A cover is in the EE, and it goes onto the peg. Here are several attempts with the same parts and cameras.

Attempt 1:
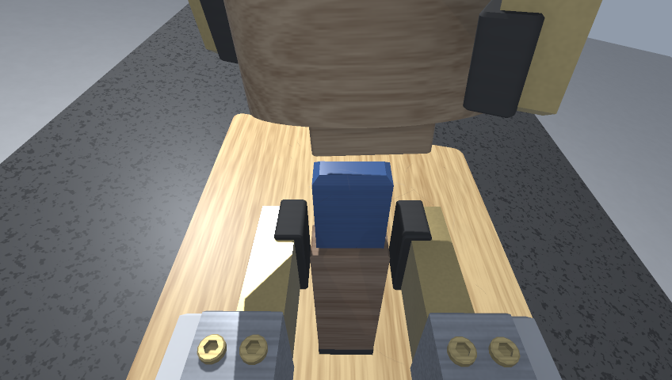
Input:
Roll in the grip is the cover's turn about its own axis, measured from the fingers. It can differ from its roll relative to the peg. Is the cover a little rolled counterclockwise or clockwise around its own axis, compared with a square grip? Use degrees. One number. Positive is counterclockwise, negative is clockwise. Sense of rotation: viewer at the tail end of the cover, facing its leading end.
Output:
31

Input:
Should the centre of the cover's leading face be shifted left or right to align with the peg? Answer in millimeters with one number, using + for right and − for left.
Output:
-4

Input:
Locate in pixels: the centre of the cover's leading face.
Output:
[369, 137]

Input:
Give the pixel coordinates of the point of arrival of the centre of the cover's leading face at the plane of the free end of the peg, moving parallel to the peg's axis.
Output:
[366, 168]

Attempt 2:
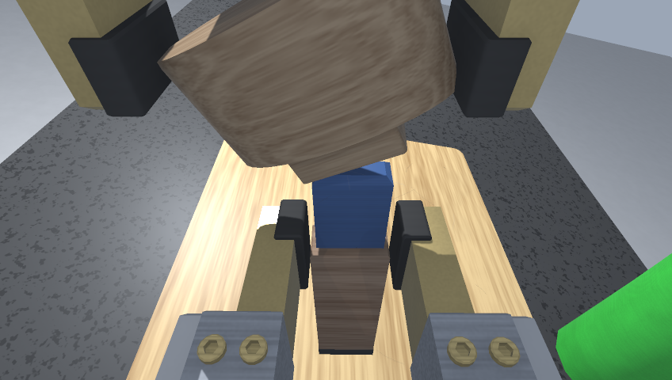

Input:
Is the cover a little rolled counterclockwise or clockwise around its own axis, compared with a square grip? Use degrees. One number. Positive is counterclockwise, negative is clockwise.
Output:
-4

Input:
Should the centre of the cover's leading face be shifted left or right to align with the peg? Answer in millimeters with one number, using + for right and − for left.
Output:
0

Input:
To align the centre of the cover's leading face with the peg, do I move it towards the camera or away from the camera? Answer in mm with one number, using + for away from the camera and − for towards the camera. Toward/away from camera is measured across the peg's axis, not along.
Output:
0

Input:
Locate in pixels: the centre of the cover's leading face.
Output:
[353, 149]

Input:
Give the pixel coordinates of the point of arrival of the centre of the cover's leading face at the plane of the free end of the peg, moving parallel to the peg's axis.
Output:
[352, 168]

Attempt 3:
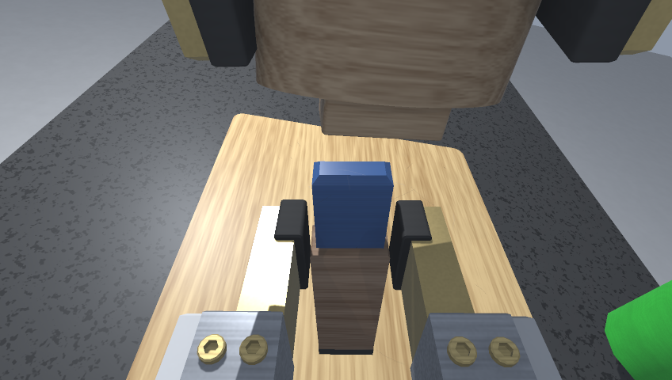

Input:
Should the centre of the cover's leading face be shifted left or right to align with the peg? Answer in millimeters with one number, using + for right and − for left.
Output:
-6

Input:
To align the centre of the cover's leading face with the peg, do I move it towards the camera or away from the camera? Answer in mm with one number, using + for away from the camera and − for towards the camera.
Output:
-1

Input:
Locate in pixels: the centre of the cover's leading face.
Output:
[377, 123]

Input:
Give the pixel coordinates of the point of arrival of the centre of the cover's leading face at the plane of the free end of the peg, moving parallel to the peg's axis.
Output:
[373, 167]
